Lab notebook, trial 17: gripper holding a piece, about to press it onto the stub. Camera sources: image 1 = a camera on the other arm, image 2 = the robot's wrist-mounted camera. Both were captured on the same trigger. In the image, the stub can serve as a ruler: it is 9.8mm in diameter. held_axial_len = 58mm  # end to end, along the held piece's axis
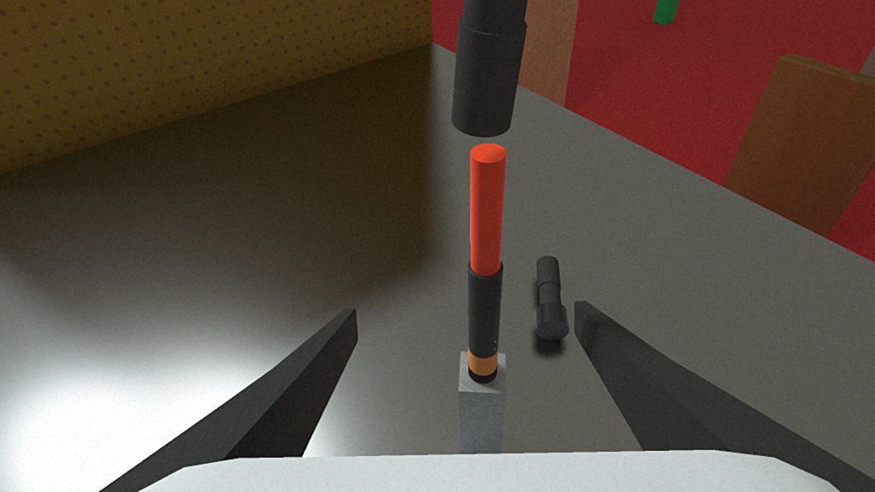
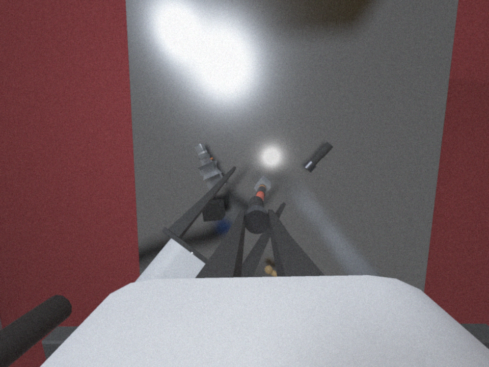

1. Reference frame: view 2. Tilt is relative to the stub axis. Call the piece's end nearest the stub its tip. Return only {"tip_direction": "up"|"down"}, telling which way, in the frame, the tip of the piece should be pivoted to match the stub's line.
{"tip_direction": "down"}
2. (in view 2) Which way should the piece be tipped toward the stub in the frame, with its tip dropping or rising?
dropping
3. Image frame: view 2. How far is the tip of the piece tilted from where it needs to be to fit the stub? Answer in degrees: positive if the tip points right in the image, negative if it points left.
-4°
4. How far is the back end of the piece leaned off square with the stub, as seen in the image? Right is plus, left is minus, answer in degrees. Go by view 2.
4°
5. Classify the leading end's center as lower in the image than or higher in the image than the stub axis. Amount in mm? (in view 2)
higher, 1 mm
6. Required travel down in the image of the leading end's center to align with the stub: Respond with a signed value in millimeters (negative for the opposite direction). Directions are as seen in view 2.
+1
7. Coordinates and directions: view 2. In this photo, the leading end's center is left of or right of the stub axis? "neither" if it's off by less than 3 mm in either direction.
neither
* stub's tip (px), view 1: [488, 152]
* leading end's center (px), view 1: [480, 122]
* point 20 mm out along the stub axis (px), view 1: [490, 81]
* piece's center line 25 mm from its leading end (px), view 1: [493, 19]
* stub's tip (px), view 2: [258, 201]
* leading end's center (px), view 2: [256, 202]
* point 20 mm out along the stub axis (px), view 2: [257, 205]
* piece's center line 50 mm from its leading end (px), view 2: [256, 218]
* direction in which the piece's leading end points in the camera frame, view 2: [0.04, -0.18, 0.98]
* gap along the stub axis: 9 mm
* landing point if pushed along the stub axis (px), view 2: [256, 201]
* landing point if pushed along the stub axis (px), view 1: [480, 154]
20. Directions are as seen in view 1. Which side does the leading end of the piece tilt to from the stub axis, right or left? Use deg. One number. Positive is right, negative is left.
-6
